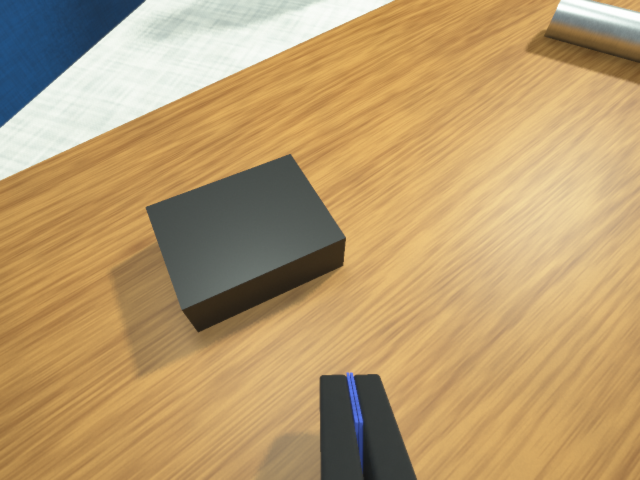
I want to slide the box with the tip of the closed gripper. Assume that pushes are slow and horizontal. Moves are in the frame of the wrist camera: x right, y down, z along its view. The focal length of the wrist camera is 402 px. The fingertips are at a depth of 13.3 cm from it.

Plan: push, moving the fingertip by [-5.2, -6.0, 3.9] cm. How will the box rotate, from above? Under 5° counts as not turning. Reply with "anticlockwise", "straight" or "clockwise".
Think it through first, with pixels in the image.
The push goes from [349, 398] to [221, 223].
In the image, it goes mostly up.
The center of mass is at [247, 237].
The push's line passes left of the center of mass.
Pushing up, left of the center of mass, turns it clockwise.
Answer: clockwise

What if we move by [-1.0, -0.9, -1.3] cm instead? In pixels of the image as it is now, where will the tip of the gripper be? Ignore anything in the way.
[319, 385]

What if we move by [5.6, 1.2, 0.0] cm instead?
[519, 435]

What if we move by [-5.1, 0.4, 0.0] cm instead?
[194, 409]
